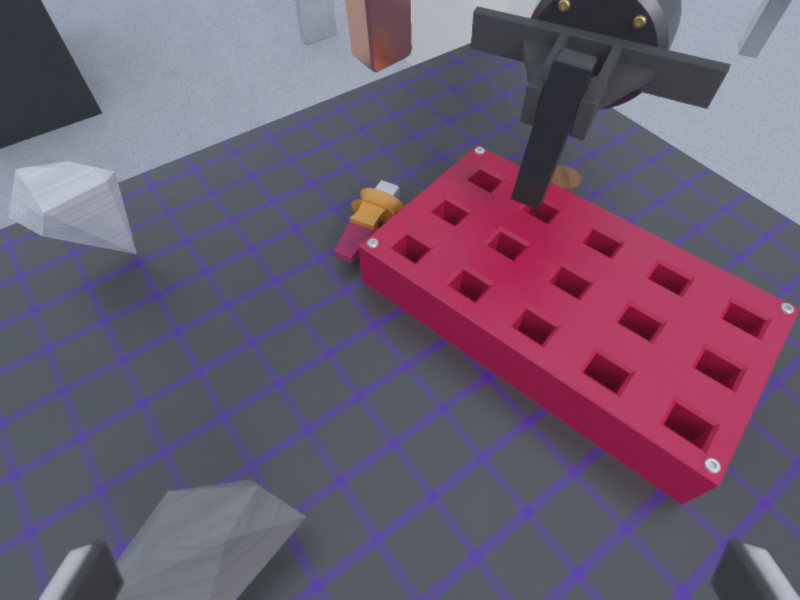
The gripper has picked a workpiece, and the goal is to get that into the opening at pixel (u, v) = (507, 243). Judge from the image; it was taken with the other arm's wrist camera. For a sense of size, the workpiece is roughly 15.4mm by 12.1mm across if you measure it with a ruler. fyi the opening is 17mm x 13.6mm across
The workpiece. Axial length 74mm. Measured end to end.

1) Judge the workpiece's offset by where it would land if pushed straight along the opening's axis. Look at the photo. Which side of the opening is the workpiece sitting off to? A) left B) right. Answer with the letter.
B

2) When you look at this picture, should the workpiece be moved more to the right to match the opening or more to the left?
left

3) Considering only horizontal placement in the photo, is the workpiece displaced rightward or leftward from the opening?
It's displaced rightward.

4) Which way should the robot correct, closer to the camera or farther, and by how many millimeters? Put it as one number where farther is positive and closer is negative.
-11.9 mm

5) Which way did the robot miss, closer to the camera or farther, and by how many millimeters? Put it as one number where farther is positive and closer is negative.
+11.9 mm

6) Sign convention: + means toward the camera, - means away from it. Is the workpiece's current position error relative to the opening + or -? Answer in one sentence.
The error is -.

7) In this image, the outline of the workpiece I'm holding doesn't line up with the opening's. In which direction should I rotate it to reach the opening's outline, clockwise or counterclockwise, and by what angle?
Clockwise, 12°.

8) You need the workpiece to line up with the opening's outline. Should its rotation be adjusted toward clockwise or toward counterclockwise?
It should be adjusted toward clockwise.

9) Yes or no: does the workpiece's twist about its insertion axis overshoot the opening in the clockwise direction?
No

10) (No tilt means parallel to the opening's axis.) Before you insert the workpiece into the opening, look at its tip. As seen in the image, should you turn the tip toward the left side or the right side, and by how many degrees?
The right side, 2 degrees

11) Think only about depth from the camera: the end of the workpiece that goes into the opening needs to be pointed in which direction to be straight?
Away from the camera

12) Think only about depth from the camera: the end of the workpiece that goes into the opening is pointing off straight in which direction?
Toward the camera

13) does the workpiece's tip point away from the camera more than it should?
no
